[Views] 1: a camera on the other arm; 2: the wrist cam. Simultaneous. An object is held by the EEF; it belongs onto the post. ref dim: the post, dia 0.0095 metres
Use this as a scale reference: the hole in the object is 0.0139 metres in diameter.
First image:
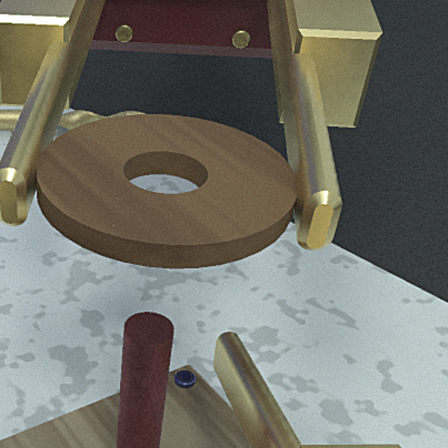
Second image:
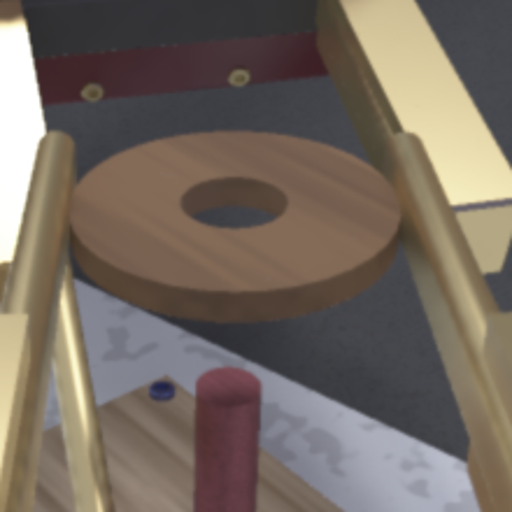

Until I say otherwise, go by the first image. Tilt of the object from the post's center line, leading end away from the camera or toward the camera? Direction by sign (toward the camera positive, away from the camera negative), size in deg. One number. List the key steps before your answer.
Leading end at (162, 195)
10 mm back along its center line: (169, 140)
If it were straight, that would be at (167, 140)
The difference has a component of 0.5 px away from the camera
At about 3.01 px/mm, that's 0.5 / 3.01 = 0.2 mm
Its rear end leans asin(0.2 / 10) = 1° that way, so its leading end points toward the camera
So: 1

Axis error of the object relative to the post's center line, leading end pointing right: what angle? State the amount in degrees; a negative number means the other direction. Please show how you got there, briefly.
Leading end at (162, 195)
10 mm back along its center line: (169, 140)
If it were straight, that would be at (167, 140)
The difference has a component of 1.4 px right
At about 6.34 px/mm, that's 1.4 / 6.34 = 0.2 mm
Its rear end leans asin(0.2 / 10) = 1° that way, so its leading end points left
So: -1

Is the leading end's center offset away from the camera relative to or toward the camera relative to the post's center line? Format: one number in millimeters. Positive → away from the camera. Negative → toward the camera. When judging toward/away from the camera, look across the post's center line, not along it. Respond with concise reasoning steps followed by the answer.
The first image: leading end at (162, 195), post at (149, 327)
The second image: leading end at (233, 231), post at (228, 386)
Let g be the gap along the axis, d the offset away from the first image's camera, and s the offset to the right in the first image
s ≈ 0.1 mm
In the first image it looks 22.4 mm out along the axis: 0.76 g + 0.66 d = 22.4
In the second image it looks 19.8 mm out along the axis: 0.81 g - 0.59 d - 0.04 s = 19.8
Solving: g = 26.7 mm, d = 3.1 mm
So: 3.1
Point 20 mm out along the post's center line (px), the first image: (157, 240)
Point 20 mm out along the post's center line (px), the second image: (232, 264)
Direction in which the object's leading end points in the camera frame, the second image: [0.01, 0.89, 0.46]
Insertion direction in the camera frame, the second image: [-0.01, 0.90, 0.45]
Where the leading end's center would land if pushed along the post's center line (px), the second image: (229, 400)
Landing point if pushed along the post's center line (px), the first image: (150, 317)

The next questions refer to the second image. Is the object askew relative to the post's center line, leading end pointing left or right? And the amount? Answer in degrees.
Right, 1°

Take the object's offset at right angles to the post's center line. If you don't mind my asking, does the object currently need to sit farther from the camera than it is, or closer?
farther

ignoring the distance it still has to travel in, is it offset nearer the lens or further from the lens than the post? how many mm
nearer the lens, 3.2 mm
